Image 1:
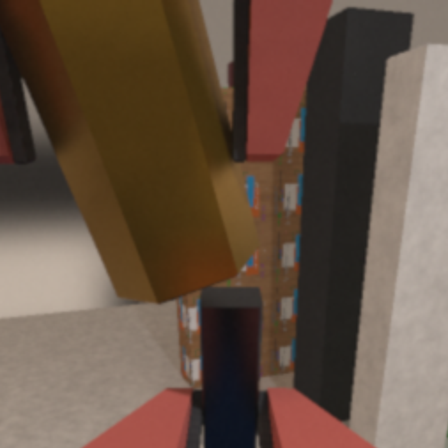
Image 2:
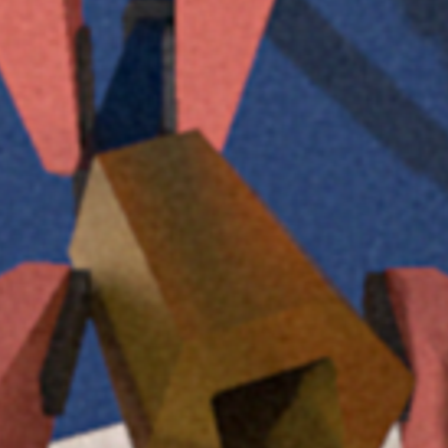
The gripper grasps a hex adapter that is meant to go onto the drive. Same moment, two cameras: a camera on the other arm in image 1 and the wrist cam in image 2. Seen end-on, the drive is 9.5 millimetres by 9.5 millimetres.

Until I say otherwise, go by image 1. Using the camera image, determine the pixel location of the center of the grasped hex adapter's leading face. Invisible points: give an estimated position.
(189, 273)
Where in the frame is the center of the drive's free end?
(230, 296)
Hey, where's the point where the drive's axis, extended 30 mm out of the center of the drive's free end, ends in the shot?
(232, 51)
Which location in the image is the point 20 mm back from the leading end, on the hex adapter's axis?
(138, 123)
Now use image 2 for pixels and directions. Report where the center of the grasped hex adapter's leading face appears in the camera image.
(165, 222)
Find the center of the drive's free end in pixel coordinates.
(114, 209)
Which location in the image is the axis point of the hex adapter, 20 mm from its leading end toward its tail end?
(212, 304)
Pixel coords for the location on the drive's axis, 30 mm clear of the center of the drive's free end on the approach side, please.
(75, 347)
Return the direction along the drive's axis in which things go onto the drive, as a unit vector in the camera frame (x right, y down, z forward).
[0.04, -0.53, 0.85]
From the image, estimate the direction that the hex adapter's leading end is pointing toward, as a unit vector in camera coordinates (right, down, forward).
[-0.25, -0.50, 0.83]
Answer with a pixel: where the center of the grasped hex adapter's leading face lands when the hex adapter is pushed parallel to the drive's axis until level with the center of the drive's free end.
(167, 208)
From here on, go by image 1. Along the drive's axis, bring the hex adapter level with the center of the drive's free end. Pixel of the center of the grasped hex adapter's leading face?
(190, 296)
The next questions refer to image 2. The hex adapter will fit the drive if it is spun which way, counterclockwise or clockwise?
clockwise
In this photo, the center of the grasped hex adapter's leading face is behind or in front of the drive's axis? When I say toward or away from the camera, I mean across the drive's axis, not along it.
in front
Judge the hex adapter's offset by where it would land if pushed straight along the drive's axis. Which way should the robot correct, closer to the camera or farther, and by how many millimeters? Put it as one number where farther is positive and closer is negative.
+1.5 mm
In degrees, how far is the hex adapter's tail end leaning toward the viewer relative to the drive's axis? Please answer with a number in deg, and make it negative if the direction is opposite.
5
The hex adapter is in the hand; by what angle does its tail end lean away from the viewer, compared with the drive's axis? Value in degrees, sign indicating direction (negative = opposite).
-5
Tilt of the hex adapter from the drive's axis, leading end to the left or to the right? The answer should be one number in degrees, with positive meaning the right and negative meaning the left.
-16
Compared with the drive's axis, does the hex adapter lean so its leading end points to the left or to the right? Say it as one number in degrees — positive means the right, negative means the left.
-16
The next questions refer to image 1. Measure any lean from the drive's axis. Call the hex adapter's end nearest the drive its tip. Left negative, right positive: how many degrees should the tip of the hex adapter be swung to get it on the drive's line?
-17°
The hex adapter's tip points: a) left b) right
b
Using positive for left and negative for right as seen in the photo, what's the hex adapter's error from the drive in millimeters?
+6.3 mm
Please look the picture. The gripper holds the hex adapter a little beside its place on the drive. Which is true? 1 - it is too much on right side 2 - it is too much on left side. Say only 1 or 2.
2
